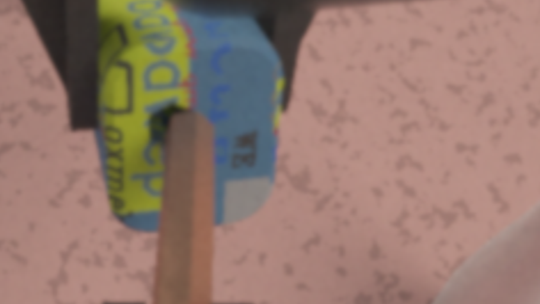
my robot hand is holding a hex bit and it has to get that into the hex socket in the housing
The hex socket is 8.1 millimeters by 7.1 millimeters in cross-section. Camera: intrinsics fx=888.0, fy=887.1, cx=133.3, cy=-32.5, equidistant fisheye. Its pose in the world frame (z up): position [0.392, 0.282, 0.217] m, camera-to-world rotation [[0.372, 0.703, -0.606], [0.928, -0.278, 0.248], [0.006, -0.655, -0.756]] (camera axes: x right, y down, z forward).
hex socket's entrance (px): (171, 127)
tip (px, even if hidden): (190, 128)
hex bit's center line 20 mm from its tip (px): (186, 207)
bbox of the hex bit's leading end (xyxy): [170, 112, 209, 144]
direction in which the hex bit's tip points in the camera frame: [0.08, -0.39, 0.92]
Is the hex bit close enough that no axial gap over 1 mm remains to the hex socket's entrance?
yes
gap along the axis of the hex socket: 0.9 mm
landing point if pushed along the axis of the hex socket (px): (188, 125)
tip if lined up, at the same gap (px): (172, 129)
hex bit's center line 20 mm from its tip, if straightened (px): (219, 200)
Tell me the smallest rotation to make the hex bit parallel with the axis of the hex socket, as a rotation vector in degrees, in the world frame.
[-7, 0, 12]
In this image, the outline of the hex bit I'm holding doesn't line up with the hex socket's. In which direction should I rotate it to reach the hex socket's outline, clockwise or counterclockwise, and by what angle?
Counterclockwise, 15°.
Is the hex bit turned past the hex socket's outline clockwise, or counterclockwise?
clockwise
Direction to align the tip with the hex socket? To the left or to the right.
left
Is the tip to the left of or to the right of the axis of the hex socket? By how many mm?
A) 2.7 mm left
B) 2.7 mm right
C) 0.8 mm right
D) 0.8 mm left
B
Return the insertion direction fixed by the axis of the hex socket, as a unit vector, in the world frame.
[-0.86, 0.19, -0.48]
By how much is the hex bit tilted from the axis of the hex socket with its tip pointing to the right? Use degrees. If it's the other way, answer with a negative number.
13
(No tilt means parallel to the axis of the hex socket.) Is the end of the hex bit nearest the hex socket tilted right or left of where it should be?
right
